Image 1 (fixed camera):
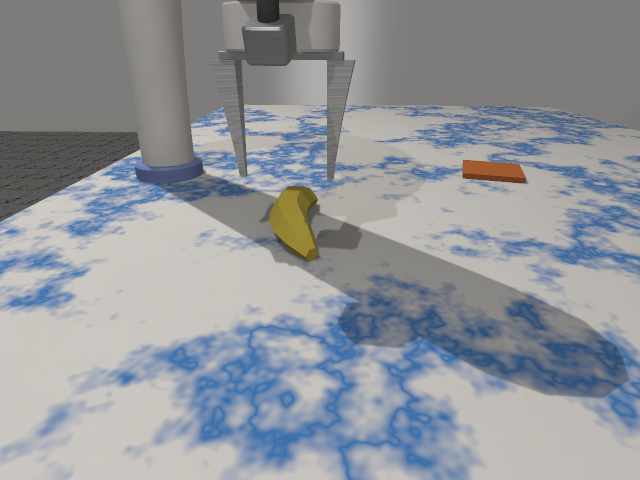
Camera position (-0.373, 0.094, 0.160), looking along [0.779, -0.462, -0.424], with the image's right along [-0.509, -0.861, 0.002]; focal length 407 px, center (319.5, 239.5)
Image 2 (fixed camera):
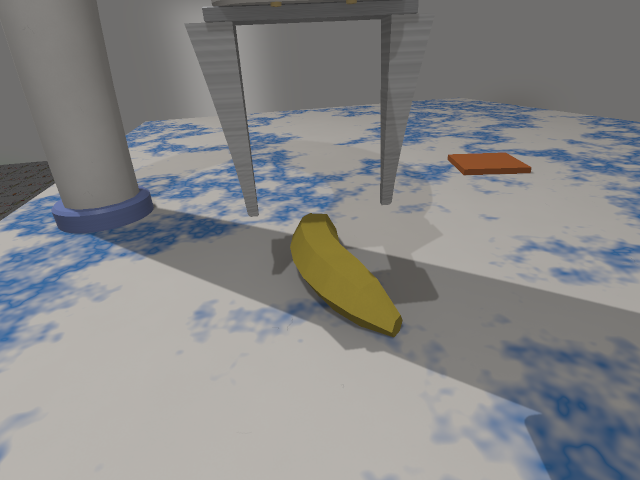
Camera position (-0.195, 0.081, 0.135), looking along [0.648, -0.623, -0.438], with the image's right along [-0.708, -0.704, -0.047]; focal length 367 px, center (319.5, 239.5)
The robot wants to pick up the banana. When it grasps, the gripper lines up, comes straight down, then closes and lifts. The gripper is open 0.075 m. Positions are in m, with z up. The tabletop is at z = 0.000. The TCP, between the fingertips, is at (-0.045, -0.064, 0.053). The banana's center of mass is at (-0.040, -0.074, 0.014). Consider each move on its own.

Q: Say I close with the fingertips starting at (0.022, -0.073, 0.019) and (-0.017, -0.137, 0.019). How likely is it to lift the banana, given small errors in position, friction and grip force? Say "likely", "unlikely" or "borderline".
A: borderline

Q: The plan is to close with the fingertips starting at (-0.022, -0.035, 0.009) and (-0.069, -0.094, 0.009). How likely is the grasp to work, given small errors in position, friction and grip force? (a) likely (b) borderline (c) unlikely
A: a

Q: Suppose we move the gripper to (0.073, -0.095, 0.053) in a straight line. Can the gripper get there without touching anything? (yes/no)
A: yes

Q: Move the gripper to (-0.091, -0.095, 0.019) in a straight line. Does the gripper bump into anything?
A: Yes.

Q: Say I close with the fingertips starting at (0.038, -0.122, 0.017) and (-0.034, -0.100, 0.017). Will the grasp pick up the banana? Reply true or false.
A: false

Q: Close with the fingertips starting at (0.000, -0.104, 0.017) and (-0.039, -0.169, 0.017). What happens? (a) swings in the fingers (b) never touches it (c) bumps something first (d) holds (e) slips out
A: c
